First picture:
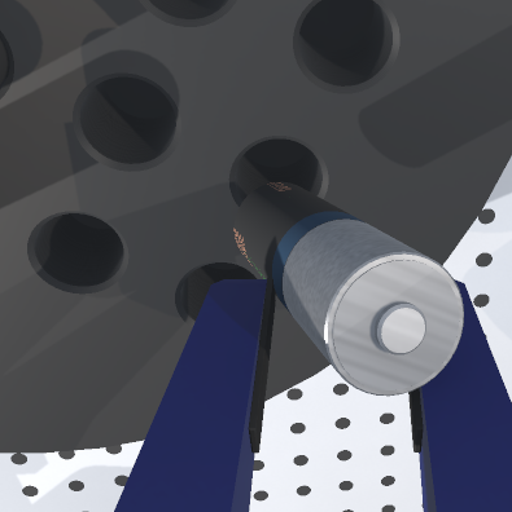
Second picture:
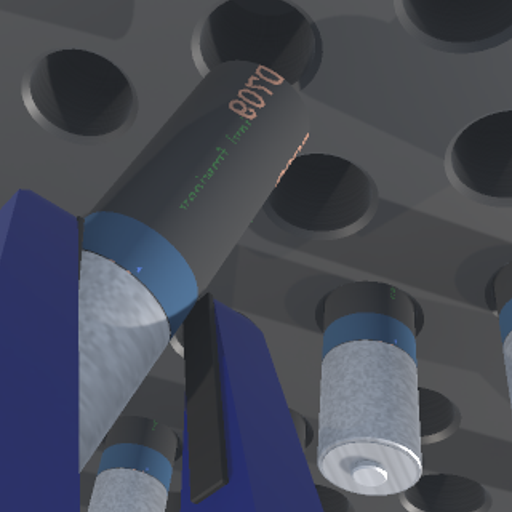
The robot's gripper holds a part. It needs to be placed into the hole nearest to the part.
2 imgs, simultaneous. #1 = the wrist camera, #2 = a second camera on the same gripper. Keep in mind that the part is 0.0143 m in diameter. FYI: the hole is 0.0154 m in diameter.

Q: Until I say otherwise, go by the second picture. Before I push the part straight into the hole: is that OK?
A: No. Tilt the part's rear end 20 deg right and 7 deg to the near side, pivoting on its tip. Shift the part 1 mm left and 1 mm to the far side. Then slide it straight in.
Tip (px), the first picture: (278, 225)
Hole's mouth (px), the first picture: (279, 181)
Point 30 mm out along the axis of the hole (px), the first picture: (286, 276)
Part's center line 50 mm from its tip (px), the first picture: (398, 326)
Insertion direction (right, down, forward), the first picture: [-0.11, -0.47, 0.88]
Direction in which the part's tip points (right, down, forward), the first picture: [-0.31, -0.16, 0.94]
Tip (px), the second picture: (255, 108)
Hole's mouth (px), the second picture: (256, 50)
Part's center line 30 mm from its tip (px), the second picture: (122, 282)
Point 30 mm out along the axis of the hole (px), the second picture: (229, 200)
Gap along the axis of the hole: 14 mm
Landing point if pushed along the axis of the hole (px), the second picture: (265, 47)
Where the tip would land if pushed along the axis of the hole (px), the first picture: (276, 187)

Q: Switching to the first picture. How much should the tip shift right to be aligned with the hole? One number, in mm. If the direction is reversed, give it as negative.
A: 1
